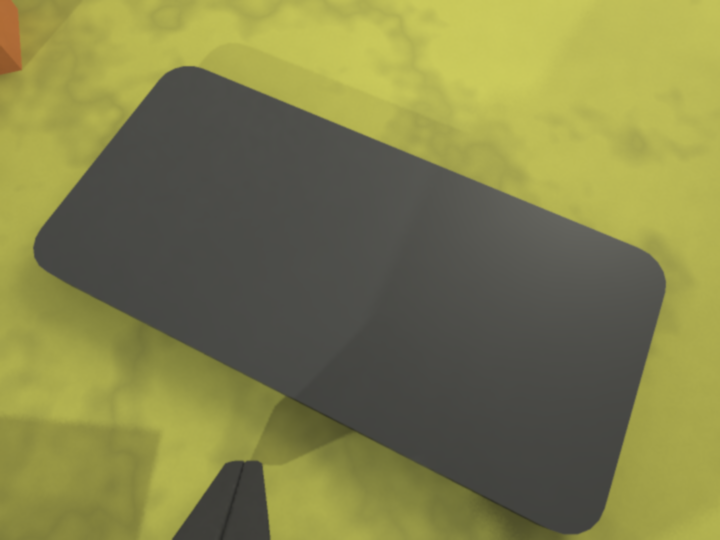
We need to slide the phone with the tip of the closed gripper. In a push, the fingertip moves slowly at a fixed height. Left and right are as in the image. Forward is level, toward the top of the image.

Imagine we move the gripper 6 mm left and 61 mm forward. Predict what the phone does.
It slides, and turns clockwise by about 25° (seen from above).
